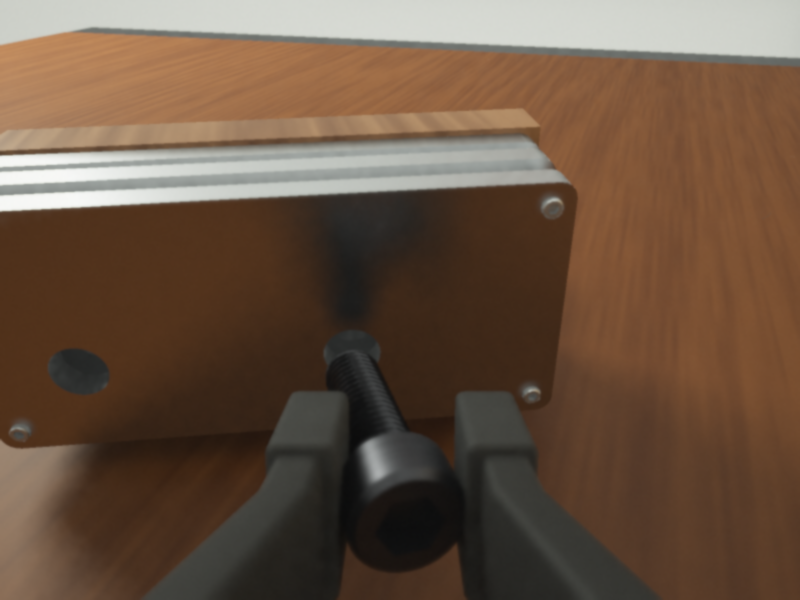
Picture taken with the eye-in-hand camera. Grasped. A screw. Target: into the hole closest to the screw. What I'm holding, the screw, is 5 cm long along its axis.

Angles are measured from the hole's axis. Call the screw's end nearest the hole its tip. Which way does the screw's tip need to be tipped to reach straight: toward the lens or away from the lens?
Toward the lens, by 10°.

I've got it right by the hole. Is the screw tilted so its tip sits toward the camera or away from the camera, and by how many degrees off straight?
Tip away from the camera, 10°

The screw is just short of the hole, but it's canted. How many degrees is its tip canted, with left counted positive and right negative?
+9°

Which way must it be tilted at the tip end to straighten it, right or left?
right

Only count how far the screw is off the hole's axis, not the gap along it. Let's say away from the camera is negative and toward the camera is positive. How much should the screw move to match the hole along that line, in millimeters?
-4 mm
